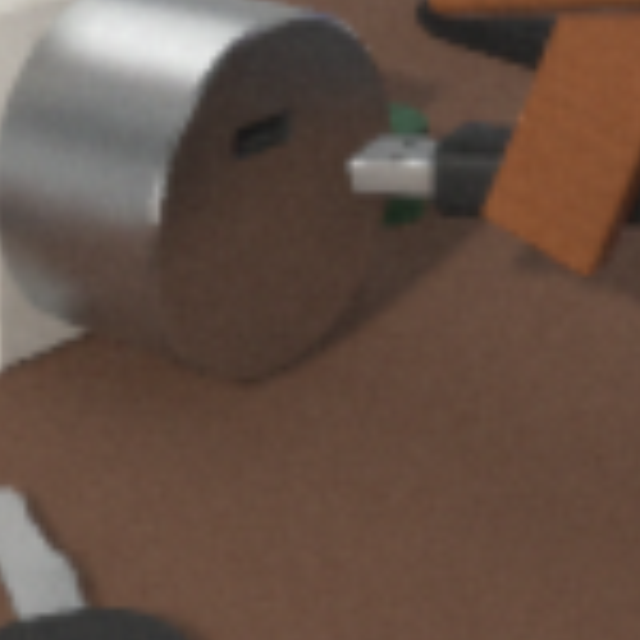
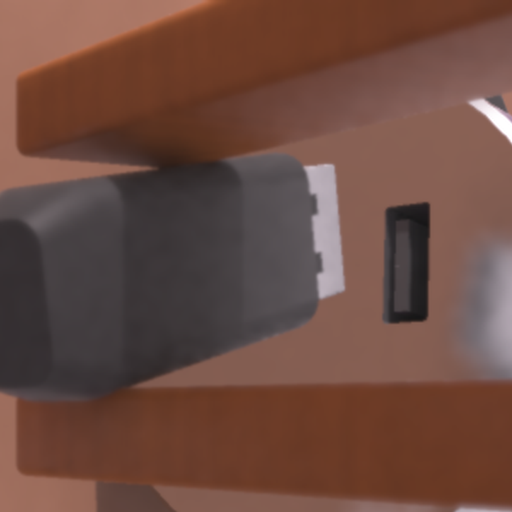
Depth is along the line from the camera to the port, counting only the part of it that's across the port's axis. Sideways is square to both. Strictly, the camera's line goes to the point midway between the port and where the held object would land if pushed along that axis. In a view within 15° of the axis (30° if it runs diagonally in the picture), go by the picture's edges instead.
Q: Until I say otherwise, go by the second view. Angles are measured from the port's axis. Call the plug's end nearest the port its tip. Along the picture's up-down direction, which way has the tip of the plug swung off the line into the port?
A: Upward

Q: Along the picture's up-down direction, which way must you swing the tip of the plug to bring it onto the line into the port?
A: Downward

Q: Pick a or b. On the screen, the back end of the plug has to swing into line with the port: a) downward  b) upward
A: b

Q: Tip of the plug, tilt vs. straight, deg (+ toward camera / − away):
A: -12°

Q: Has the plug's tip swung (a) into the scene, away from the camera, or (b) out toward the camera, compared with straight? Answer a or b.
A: a
